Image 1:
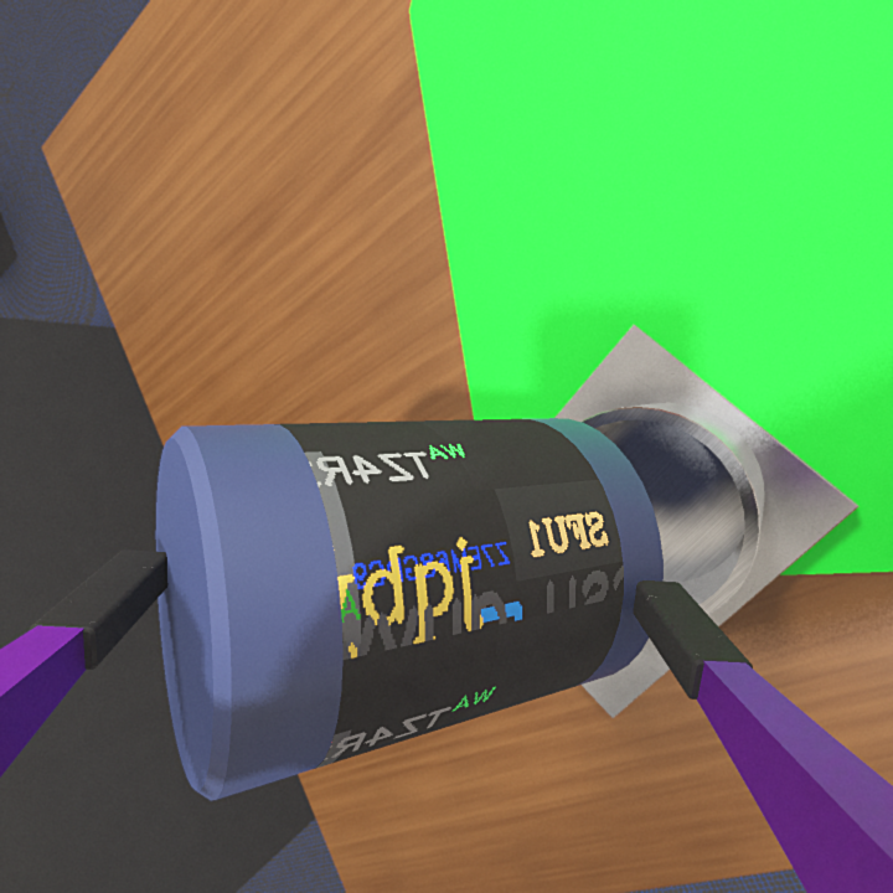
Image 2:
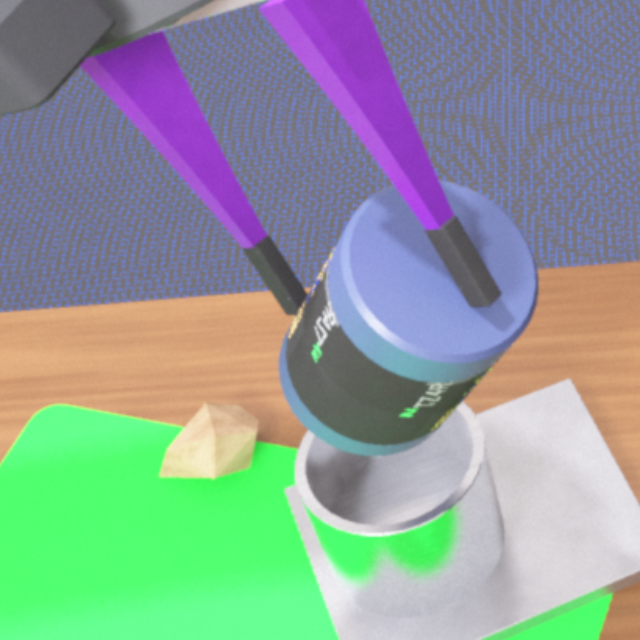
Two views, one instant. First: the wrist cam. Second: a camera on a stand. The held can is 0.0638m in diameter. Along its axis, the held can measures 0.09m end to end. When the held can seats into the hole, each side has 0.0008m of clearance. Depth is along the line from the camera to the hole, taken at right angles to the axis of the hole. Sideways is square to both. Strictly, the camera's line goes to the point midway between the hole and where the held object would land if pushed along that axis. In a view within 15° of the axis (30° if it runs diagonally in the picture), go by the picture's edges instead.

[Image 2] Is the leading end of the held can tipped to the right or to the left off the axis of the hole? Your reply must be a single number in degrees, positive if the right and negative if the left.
-21

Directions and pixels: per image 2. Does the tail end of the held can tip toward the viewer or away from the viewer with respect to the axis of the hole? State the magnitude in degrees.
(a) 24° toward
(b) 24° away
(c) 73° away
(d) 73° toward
a

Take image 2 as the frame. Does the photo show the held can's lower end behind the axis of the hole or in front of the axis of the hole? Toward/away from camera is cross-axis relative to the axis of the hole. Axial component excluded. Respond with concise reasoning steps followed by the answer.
Image 2: leading end at (367,374), hole at (389,454)
Image 1: leading end at (565,545), hole at (634,519)
Let g be the gap along the axis, d the offset away from image 2's camera, and s the offset to the right in image 2
s ≈ 1.3 mm
In image 2 it looks 30.0 mm out along the axis: 0.61 g + 0.79 d = 30.0
In image 1 it looks -6.7 mm across the axis (down is positive): 1.0 d - 0.03 s = -6.7
Solving: g = 57.8 mm, d = -6.7 mm
Final answer: In front
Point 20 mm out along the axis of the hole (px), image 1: (621,531)
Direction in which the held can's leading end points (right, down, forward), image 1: [0.85, -0.04, 0.52]
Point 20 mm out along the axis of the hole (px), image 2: (380,424)
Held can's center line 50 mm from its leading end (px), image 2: (407,318)
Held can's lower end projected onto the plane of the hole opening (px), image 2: (397,466)
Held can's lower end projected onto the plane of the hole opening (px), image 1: (617,506)

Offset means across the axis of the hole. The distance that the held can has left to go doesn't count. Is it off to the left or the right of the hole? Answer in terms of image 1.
left

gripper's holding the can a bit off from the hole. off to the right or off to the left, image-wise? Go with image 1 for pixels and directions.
to the left
